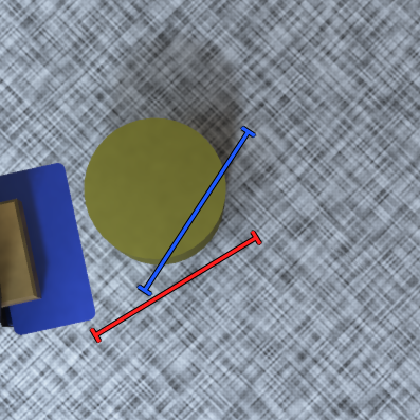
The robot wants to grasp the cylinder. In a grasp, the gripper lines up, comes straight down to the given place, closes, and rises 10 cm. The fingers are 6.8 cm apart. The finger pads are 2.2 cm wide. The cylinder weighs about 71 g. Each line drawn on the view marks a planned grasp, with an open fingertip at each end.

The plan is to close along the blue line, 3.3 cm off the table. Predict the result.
It's held firmly, and lifts cleanly.
